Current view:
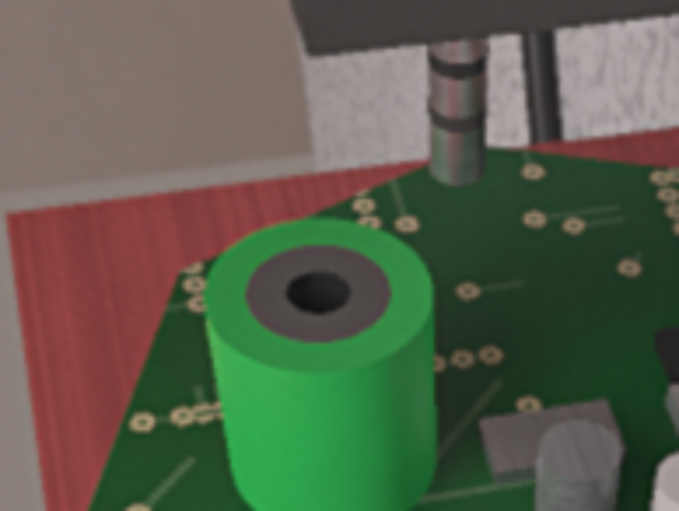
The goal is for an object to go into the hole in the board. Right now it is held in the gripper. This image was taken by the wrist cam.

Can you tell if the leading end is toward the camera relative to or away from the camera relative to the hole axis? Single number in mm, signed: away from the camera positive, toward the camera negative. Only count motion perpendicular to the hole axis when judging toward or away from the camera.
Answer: 2

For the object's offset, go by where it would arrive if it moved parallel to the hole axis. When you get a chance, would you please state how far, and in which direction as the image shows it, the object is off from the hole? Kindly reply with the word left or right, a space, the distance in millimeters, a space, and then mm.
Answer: right 9 mm

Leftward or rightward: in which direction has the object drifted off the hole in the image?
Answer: Rightward

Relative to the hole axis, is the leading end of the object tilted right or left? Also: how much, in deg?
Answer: 0°
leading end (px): [457, 173]
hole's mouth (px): [318, 292]
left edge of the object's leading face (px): [437, 173]
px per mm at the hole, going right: 15.6
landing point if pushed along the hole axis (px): [457, 272]
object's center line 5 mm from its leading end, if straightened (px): [457, 99]
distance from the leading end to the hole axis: 9 mm
